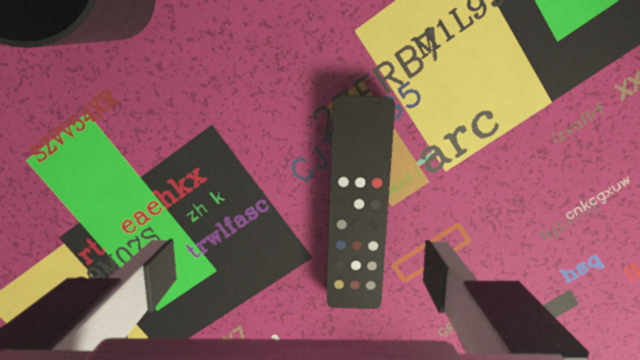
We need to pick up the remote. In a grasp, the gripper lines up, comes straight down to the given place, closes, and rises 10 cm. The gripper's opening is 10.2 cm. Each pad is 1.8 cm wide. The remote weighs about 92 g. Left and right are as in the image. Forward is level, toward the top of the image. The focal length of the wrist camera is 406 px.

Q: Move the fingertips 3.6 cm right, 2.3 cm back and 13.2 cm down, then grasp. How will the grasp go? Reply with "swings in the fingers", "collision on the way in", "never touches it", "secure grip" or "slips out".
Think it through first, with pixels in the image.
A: Open fingertips: [290, 213] and [428, 213]
Their height above the table: 1.2 cm
Way in: clear.
The fingers overlap it by 0.5 cm from their tips.
Width at the pads: 4.2 cm
Once gripped, the pads press on it head-on.
Weight: about 92 g
Center of mass: [357, 205], 0.5 cm horizontally from the middle of where it's gripped
The pads can hold that.
Answer: secure grip

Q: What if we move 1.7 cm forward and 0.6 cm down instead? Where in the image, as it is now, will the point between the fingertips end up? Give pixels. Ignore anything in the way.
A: [299, 215]

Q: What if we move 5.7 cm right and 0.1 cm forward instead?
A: [439, 258]
